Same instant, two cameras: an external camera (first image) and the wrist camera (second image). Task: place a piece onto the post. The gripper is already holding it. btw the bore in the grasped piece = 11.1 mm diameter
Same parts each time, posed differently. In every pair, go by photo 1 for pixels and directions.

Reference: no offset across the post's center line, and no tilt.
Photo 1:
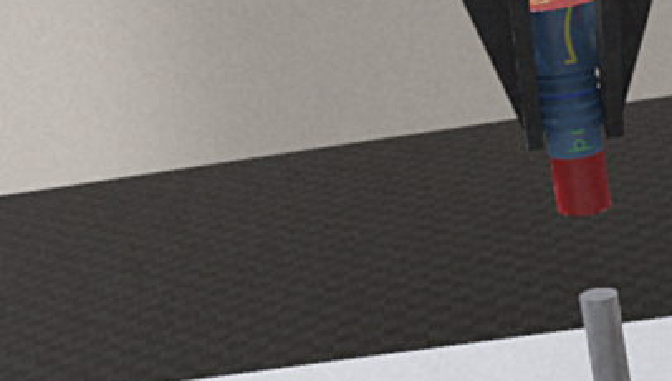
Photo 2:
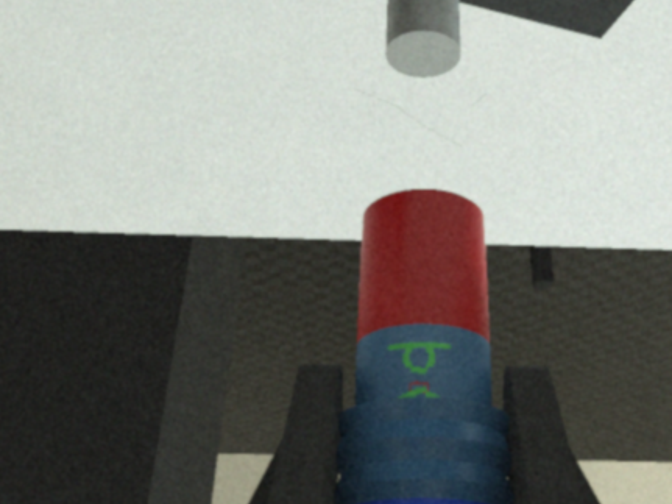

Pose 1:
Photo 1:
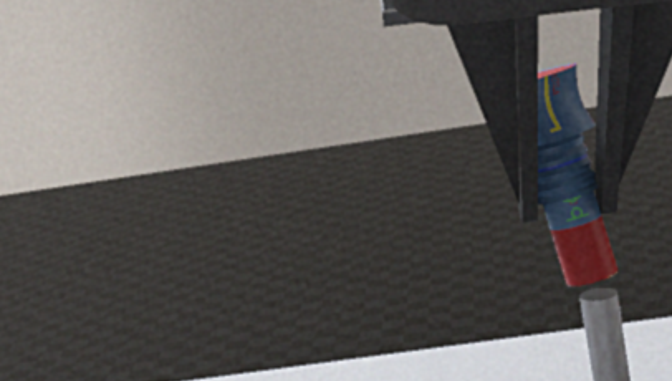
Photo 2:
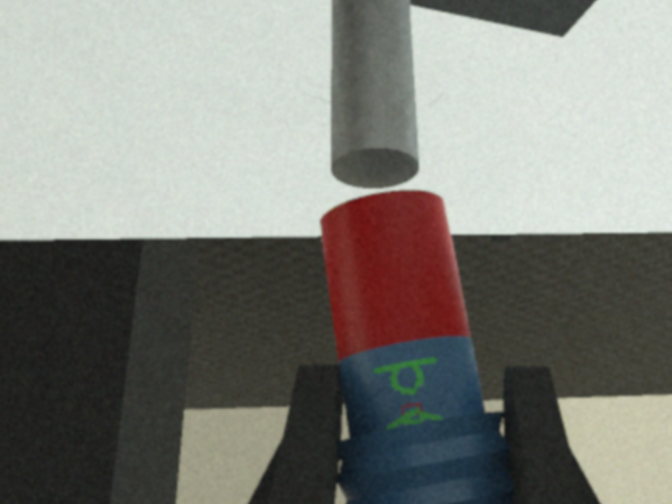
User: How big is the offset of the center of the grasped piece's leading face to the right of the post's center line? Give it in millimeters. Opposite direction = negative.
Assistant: -0.9
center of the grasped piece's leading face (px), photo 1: [592, 277]
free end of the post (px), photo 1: [598, 294]
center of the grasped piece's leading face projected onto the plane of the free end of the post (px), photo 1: [594, 292]
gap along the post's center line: 4.4 mm

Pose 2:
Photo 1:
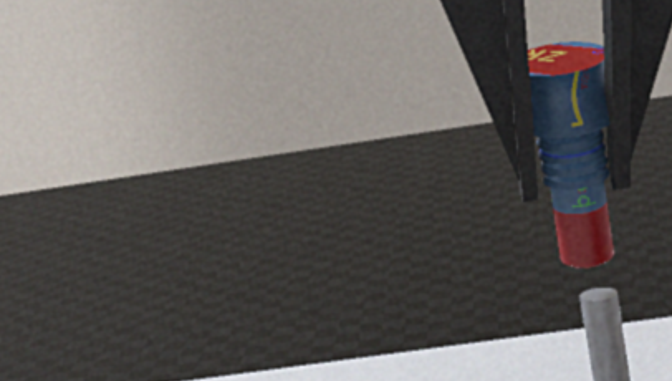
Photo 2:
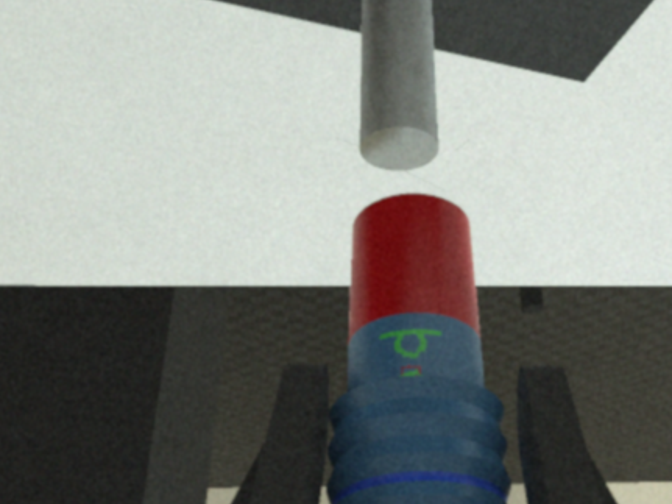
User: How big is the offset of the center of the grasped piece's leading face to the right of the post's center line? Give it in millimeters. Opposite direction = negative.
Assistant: -1.4
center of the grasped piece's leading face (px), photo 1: [587, 256]
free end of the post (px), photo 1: [598, 294]
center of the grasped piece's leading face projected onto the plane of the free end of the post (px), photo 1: [593, 294]
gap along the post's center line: 11.4 mm

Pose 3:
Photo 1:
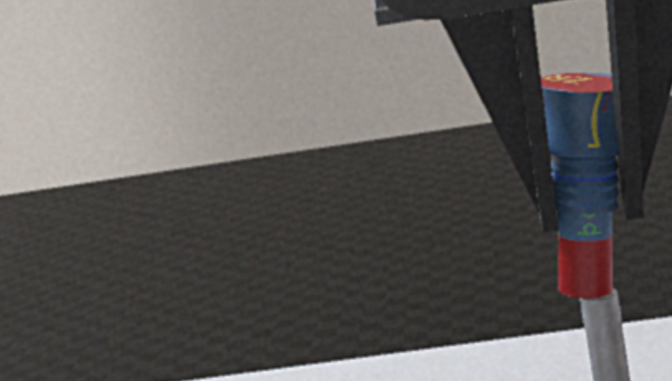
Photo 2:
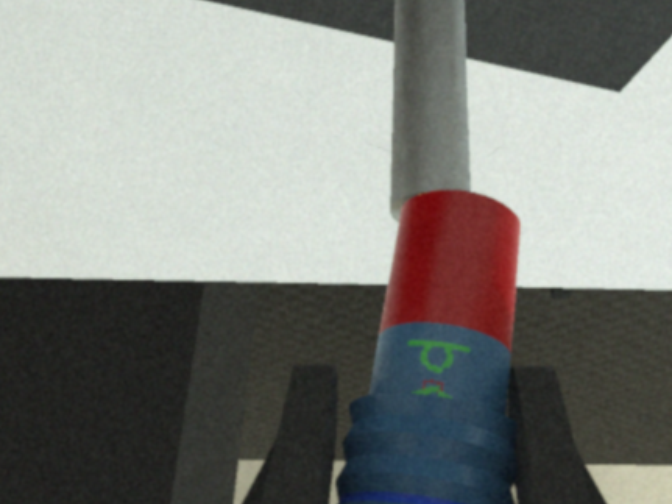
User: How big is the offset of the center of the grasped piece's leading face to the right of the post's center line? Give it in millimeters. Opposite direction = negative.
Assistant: -3.4
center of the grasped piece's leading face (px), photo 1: [585, 290]
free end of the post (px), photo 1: [598, 294]
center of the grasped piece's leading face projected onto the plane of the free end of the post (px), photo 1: [587, 300]
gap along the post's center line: 3.1 mm

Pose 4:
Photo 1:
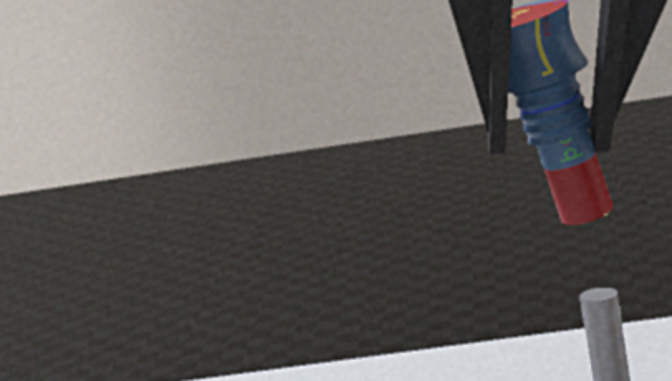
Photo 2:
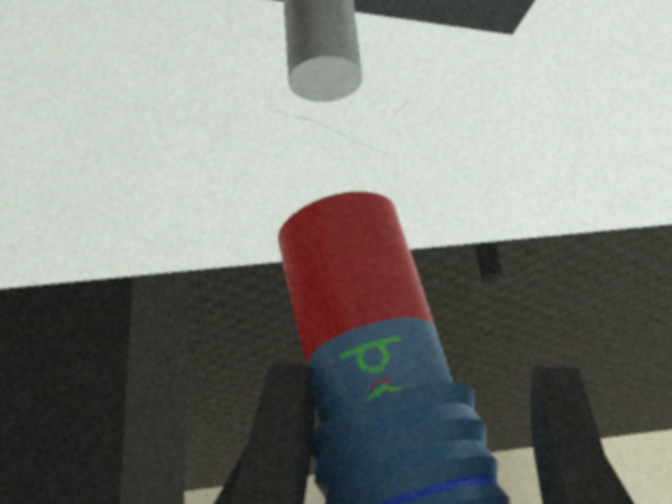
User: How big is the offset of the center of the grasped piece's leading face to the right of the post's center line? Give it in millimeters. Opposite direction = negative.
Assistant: 0.4
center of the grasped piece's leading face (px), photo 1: [587, 214]
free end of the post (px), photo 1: [598, 294]
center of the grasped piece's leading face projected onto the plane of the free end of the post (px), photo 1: [600, 297]
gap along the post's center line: 24.8 mm

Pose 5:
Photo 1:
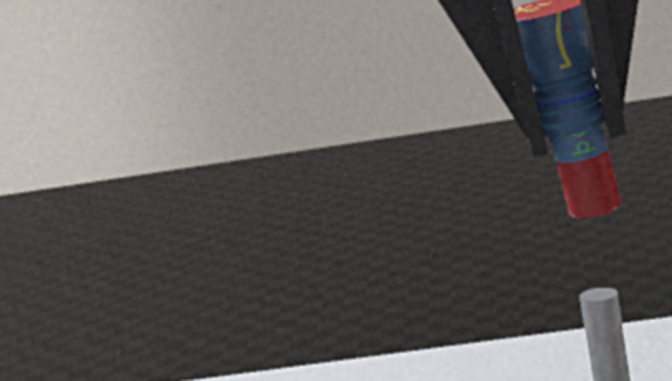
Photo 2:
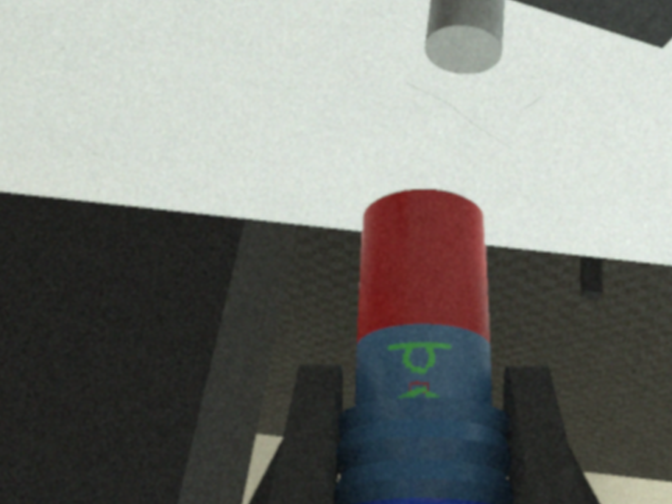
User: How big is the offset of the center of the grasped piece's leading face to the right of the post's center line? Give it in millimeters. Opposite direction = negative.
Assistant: 2.9
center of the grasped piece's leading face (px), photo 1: [595, 208]
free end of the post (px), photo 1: [598, 294]
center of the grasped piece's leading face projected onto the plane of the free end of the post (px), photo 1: [607, 289]
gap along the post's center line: 24.3 mm
